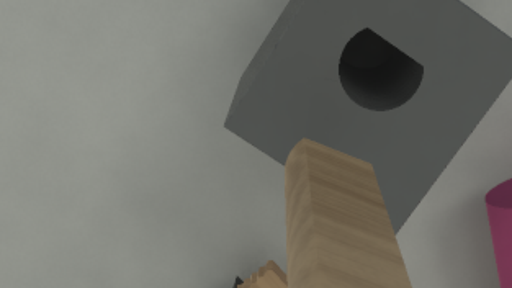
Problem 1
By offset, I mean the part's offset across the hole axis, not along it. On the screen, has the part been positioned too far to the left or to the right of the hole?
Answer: It has been positioned too far to the left.
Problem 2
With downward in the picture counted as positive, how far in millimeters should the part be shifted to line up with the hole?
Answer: -13.3 mm
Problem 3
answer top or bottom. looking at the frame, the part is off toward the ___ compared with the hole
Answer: bottom
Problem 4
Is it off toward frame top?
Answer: No
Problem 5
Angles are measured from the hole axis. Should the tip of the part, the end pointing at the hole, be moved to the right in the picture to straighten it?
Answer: Yes
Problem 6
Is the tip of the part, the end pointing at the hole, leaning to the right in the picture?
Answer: No
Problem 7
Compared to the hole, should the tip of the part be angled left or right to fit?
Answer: Right.
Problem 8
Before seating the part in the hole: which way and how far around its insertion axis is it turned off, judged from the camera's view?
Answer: counterclockwise 12°
